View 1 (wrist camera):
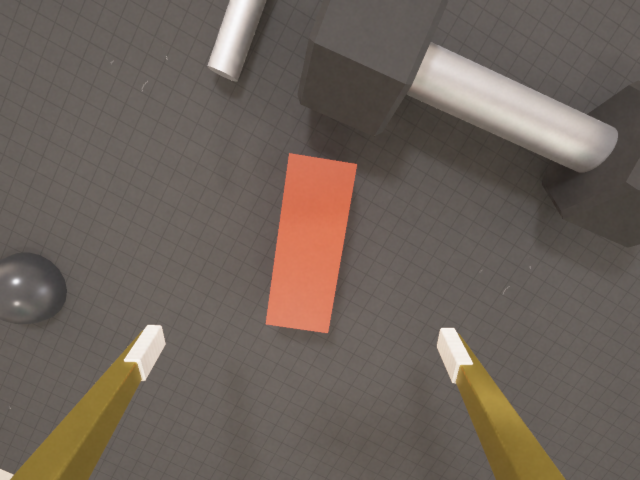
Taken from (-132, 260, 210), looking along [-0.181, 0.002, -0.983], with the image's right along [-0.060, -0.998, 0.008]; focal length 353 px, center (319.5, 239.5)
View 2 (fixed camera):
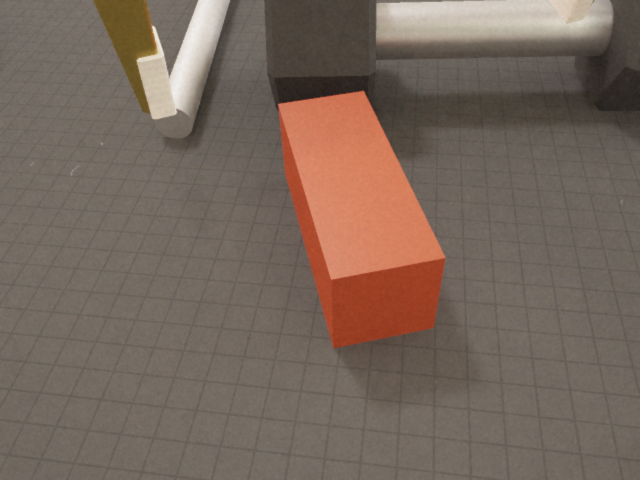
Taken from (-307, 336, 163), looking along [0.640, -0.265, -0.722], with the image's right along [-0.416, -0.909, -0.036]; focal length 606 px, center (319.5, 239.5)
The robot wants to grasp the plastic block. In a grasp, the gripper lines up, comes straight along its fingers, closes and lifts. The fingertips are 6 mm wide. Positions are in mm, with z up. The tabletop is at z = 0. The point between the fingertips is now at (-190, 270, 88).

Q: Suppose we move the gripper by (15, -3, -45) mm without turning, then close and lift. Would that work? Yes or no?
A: No

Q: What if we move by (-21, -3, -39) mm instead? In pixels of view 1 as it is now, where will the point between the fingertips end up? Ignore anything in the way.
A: (313, 339)

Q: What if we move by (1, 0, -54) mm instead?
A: (305, 287)
